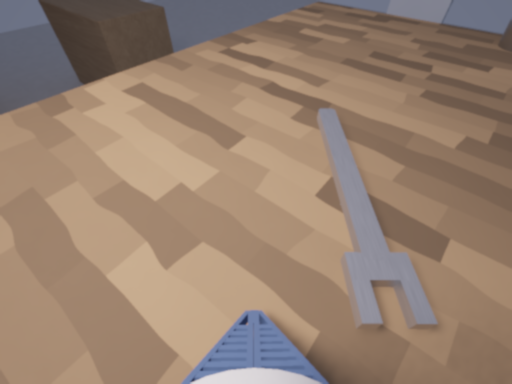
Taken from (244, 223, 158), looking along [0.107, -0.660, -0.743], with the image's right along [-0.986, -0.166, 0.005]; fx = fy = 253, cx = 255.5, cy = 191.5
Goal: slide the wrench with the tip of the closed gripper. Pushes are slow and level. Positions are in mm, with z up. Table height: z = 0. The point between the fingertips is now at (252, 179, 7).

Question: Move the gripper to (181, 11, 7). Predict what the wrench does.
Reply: It slides, and turns clockwise by about 15° (seen from above).

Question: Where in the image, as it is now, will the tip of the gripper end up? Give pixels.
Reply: (354, 144)

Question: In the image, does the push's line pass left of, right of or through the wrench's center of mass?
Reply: Left of it
